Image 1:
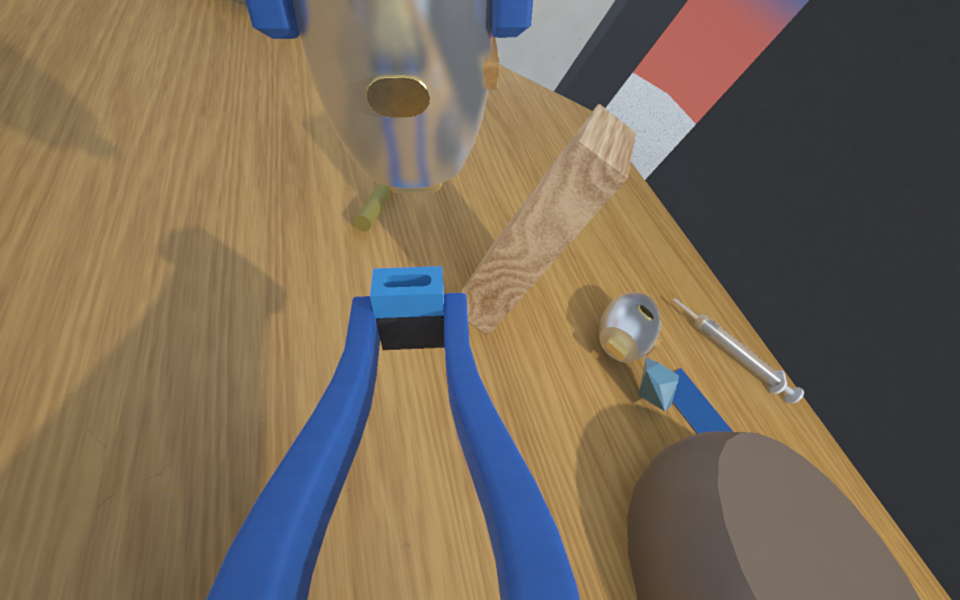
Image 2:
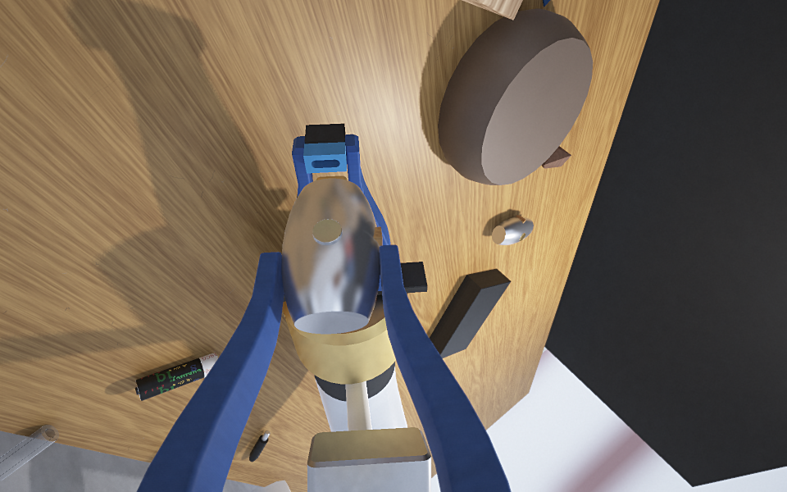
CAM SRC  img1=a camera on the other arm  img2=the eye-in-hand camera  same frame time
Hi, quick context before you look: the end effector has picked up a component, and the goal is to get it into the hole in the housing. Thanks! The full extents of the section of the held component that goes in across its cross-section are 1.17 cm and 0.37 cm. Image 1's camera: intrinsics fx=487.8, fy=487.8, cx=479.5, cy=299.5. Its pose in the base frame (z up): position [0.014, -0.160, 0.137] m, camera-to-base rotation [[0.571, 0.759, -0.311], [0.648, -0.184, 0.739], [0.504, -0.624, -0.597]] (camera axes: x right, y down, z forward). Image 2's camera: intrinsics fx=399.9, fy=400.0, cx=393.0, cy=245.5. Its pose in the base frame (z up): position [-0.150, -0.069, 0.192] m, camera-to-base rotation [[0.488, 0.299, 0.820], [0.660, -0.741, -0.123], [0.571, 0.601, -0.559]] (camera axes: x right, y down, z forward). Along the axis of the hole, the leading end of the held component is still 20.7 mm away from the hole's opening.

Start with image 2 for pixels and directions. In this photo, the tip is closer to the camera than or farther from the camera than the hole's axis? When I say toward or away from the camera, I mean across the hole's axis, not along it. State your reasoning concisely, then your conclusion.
Image 2: tip at (331, 179), hole at (325, 163)
Image 1: tip at (415, 186), hole at (407, 280)
Let g be the gap along the axis, d the offset away from image 2's camera, and s the offset to the right in image 2
s ≈ 2.4 mm
In image 2 it looks 5.5 mm out along the axis: 0.62 g + 0.78 d - 0.01 s = 5.5
In image 1 it looks 20.4 mm out along the axis: 0.69 g - 0.7 d - 0.19 s = 20.4
Solving: g = 20.7 mm, d = -9.4 mm
So: closer

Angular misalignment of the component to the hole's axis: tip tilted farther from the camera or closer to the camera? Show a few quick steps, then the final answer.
If it were straight, the component would be seen about 41° from end-on
It's seen about 47° from end-on
Its tail end leans 47 - 41 = 6° farther from the camera, so its tip points closer to the camera
So: closer

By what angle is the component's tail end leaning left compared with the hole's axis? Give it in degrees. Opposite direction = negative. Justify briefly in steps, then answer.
Tip at (331, 179)
50 mm back along its center line: (331, 302)
If it were straight, that would be at (330, 293)
The difference has a component of 2.0 px right
At about 3.43 px/mm, that's 2.0 / 3.43 = 0.6 mm
Its tail end leans asin(0.6 / 50) = 1° that way, so its tip points left
So: -1

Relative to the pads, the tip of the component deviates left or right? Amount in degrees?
0°

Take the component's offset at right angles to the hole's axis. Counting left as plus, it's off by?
-2.4 mm

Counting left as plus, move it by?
2.4 mm
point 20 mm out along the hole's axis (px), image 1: (397, 216)
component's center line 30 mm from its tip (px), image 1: (400, 54)
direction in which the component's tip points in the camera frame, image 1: [-0.02, 0.57, 0.82]
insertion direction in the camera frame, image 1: [-0.02, 0.65, 0.76]
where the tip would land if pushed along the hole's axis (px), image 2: (332, 145)
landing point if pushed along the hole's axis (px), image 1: (422, 254)
